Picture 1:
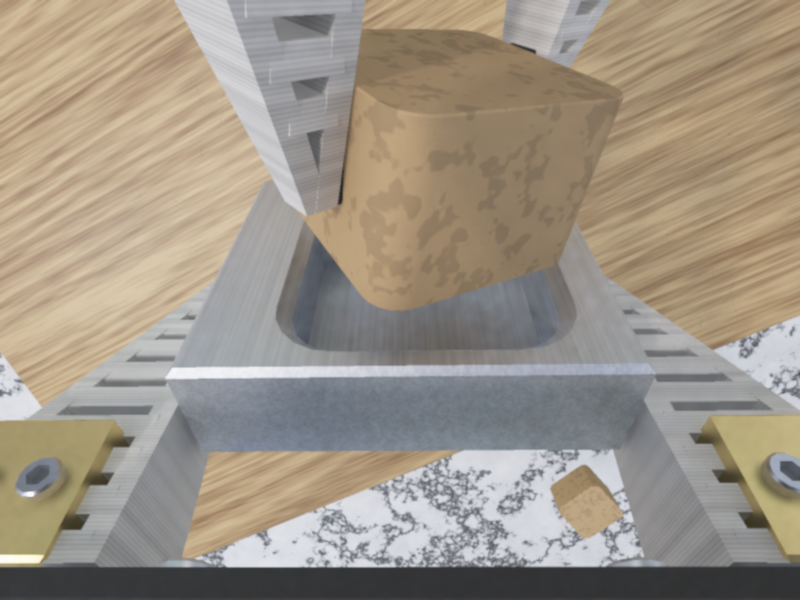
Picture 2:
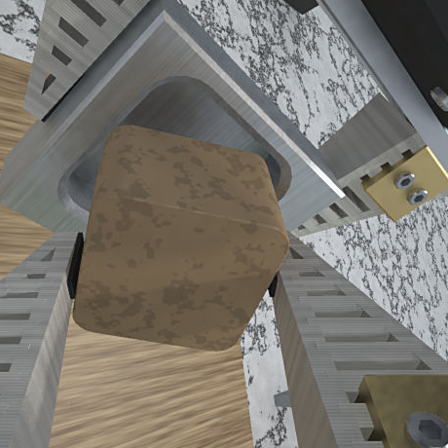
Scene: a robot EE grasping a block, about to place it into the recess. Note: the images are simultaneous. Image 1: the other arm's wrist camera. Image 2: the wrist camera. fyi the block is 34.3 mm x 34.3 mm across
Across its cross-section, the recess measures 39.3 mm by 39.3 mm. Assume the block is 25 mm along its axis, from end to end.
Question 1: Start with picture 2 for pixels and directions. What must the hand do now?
Swing the block's back end 4.7 degrees right and 6.0 degrees away from the camera, pivoting on its leading end. Twist it 30.6 degrees clockwise, as seen from its back end. Then slide it straight in.

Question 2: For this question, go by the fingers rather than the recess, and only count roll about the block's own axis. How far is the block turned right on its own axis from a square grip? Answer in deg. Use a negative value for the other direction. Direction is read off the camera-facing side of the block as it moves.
14.8
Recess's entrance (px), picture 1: (422, 256)
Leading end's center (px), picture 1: (422, 226)
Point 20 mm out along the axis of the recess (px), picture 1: (423, 136)
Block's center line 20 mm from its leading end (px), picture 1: (442, 99)
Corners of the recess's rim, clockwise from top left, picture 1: (320, 200), (520, 197), (574, 338), (280, 341)
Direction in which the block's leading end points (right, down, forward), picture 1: [-0.11, 0.76, 0.64]
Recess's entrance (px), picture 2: (176, 188)
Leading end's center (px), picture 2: (172, 206)
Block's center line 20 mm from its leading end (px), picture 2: (173, 267)
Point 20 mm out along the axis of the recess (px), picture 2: (186, 252)
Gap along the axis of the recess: 4.6 mm
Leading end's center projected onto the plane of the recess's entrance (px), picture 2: (170, 193)
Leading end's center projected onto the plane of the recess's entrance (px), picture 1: (422, 249)
